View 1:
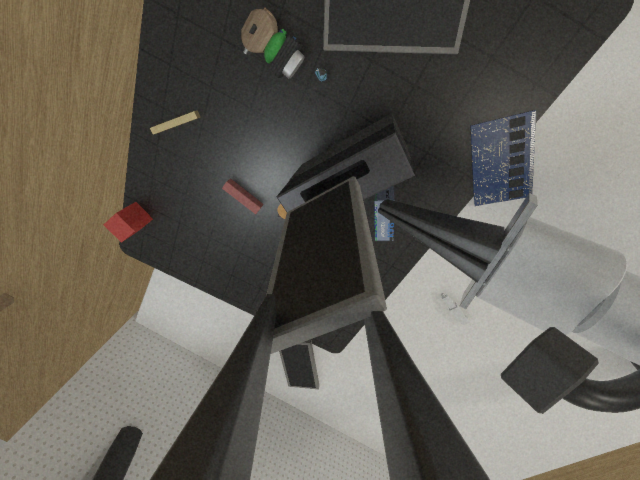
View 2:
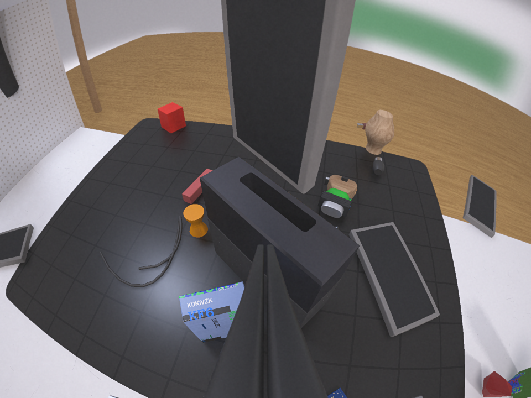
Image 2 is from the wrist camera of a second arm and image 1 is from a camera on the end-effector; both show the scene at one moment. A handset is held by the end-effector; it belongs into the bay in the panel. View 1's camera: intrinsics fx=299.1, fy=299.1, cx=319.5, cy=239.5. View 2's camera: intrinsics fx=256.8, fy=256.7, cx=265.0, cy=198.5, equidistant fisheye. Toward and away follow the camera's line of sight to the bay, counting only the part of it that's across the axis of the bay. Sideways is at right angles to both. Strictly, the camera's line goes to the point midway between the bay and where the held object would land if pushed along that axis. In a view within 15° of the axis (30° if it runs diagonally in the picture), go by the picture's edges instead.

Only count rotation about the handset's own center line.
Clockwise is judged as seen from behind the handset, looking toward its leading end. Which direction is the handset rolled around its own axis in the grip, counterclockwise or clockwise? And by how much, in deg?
counterclockwise, 31°
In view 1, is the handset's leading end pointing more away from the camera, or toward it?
away
